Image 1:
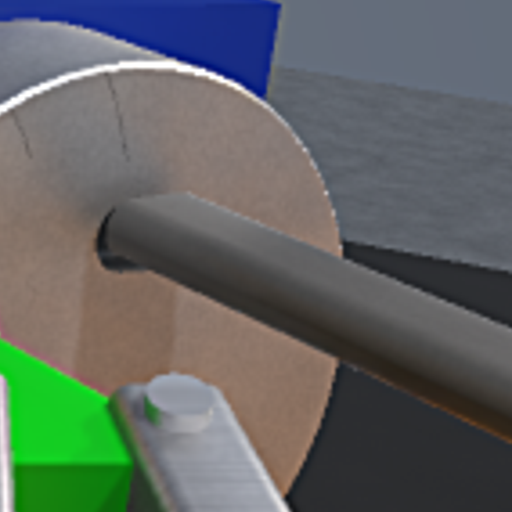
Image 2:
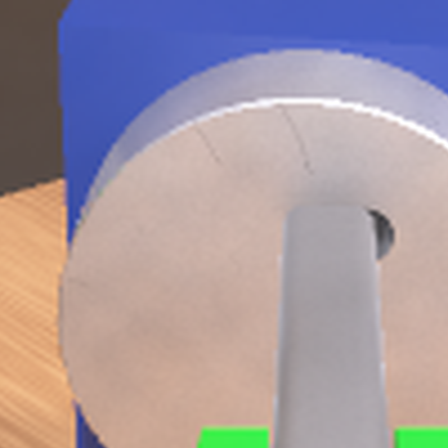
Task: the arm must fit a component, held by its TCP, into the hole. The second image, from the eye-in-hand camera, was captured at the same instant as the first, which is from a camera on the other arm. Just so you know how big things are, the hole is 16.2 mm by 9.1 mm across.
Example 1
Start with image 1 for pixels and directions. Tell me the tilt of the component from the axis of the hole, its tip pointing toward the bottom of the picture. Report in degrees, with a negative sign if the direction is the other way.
1

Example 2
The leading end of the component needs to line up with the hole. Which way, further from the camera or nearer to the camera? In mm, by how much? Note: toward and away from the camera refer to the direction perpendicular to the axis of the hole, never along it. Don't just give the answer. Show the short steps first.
Image 1: tip at [151, 223], hole at [150, 235]
Image 2: tip at [328, 226], hole at [342, 235]
Let g be the gap along the axis, d the offset away from image 1's camera, and s the offset downward in image 1
s ≈ -1.4 mm
In image 1 it looks -0.5 mm out along the axis: 0.68 g + 0.73 d = -0.5
In image 2 it looks -2.2 mm across the axis (right is positive): 0.92 d - 0.4 s = -2.2
Solving: g = 2.5 mm, d = -3.0 mm
Answer: 3.0 mm further

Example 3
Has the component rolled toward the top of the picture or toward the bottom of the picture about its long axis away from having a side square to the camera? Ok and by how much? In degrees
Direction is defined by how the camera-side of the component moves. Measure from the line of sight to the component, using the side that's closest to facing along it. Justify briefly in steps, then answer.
Across its tip, its midline runs from [148, 251] to [154, 194]
Square to the camera, that would run from [138, 250] to [164, 195]
So it's rolled about 25° toward the bottom of the picture
Answer: 25 degrees down

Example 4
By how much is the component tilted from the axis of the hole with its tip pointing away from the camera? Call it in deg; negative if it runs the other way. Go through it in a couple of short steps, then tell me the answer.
Tip at [151, 223]
50 mm back along its center line: [481, 371]
If it were straight, that would be at [471, 372]
The difference has a component of 8.4 px further from the camera
At about 6.68 px/mm, that's 8.4 / 6.68 = 1.3 mm
Its rear end leans asin(1.3 / 50) = 1° that way, so its tip points nearer to the camera
Answer: -1
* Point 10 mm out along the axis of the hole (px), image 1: [204, 261]
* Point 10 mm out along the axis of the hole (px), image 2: [341, 262]
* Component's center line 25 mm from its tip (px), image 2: [329, 297]
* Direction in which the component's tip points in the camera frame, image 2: [-0.01, -0.56, 0.83]
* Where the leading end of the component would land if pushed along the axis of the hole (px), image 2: [329, 220]
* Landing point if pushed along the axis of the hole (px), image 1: [139, 217]
